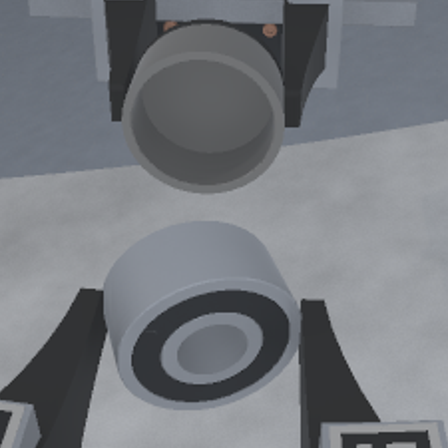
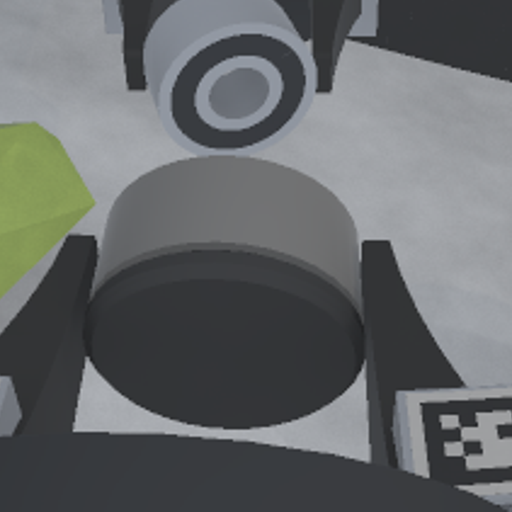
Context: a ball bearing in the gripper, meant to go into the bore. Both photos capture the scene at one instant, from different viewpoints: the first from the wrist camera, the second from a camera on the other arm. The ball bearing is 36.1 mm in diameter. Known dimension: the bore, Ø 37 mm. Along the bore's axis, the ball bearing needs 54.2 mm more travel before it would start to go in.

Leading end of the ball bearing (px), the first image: (189, 290)
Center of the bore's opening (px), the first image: (202, 126)
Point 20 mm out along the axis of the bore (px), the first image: (195, 167)
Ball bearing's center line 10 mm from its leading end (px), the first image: (202, 323)
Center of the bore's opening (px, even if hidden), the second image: (231, 248)
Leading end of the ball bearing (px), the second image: (239, 93)
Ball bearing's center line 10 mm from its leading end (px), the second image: (226, 69)
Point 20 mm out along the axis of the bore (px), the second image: (237, 169)
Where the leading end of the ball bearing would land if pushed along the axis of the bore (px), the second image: (223, 281)
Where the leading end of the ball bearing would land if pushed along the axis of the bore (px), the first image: (209, 155)
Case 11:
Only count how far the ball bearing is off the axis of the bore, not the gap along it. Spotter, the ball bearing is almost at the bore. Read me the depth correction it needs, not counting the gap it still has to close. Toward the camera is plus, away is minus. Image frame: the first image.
+8 mm
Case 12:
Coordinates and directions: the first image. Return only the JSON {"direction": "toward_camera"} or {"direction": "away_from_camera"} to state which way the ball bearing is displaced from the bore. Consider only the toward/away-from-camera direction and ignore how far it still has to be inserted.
{"direction": "away_from_camera"}
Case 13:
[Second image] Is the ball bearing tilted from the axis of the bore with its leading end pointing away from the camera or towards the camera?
Towards
